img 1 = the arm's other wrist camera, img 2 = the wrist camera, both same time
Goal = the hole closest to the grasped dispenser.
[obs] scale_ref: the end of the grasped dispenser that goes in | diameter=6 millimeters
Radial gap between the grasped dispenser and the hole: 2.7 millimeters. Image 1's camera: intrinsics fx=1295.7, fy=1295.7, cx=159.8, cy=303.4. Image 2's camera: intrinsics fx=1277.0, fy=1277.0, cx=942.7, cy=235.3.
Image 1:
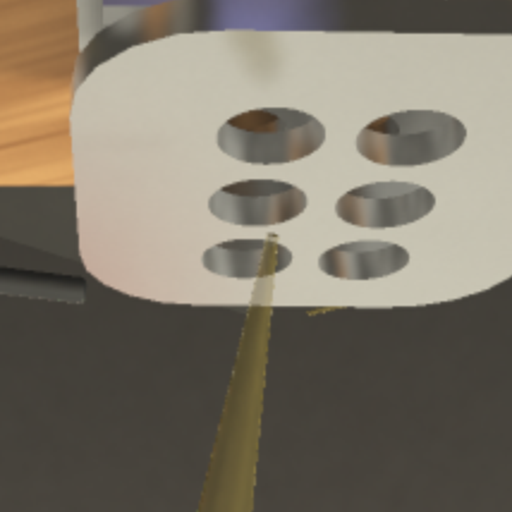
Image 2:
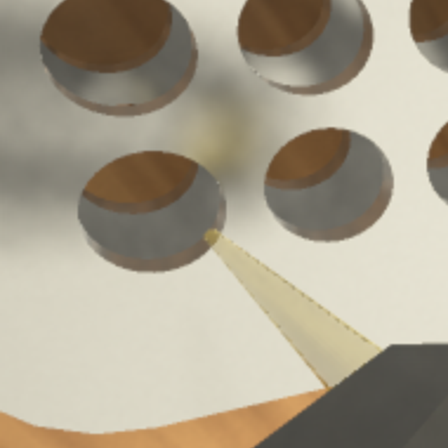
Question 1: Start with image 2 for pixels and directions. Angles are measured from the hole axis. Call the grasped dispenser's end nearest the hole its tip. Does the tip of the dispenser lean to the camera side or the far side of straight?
It leans to the camera side, by 12°.
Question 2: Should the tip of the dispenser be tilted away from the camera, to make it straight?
Yes
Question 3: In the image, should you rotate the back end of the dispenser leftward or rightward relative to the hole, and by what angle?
Leftward, 11°
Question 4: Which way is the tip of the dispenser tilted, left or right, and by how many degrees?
Left, 11 degrees
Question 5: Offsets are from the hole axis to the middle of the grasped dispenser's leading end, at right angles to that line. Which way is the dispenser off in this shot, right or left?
It's off to the right.
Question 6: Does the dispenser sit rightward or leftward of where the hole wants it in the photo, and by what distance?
Rightward, 3 mm
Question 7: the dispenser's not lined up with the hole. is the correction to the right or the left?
to the left
